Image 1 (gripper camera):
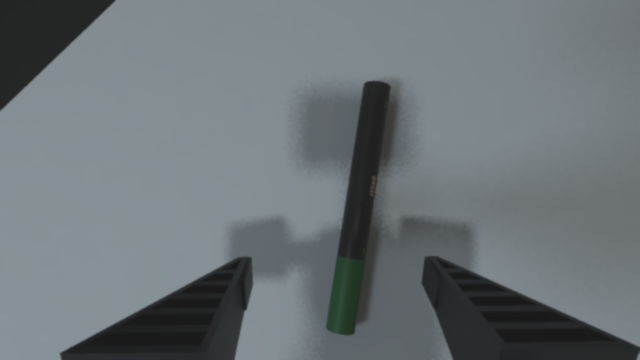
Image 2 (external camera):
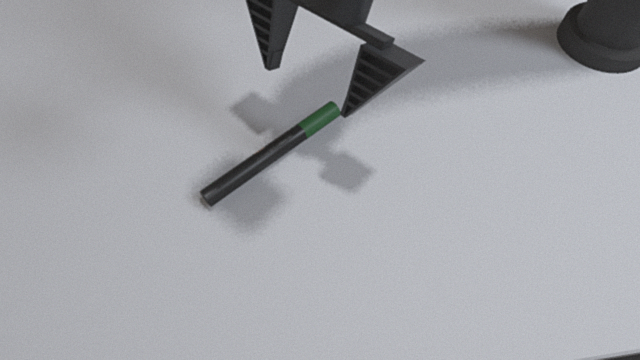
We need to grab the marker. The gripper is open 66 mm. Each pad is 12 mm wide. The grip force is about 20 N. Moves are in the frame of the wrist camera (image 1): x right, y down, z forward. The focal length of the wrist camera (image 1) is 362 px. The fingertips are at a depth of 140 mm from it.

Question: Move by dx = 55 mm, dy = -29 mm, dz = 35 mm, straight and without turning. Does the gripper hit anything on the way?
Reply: No
